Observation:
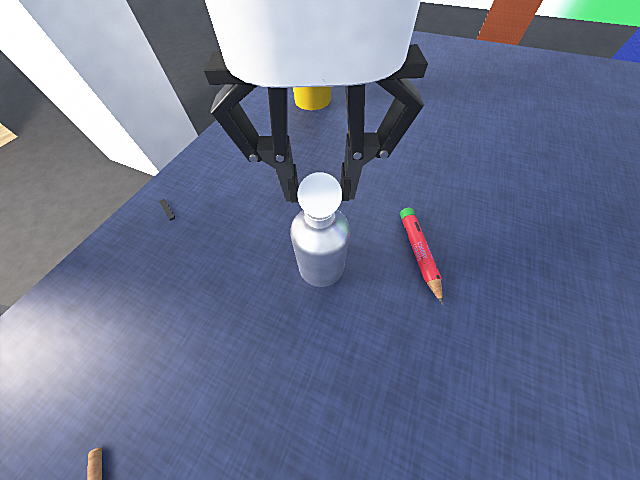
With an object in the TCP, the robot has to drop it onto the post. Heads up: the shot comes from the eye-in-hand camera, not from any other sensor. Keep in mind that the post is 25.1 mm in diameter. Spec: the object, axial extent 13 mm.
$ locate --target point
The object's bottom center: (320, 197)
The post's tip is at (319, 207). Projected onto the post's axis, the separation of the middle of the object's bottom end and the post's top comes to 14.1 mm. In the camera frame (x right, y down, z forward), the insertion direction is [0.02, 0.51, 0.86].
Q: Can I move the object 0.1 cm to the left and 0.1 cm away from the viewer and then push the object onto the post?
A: Not yet. Tilt the object's rear end 32° away from the viewer, pivoting on its bottom. Then make that move, and guide it straight on.
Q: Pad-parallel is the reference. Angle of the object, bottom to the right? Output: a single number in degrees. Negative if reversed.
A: 1
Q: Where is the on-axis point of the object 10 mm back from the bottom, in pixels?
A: (319, 195)
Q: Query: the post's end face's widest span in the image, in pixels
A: 29 px
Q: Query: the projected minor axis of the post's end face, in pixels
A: 23 px
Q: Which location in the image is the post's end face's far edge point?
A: (319, 196)
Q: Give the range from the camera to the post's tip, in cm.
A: 19.0 cm
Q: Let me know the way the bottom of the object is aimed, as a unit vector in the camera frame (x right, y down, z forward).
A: [0.02, -0.02, 1.00]
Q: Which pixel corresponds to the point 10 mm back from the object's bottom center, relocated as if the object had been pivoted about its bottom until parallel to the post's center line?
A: (319, 188)
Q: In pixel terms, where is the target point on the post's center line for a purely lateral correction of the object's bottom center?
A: (319, 196)
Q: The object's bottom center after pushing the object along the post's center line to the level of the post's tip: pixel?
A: (320, 208)
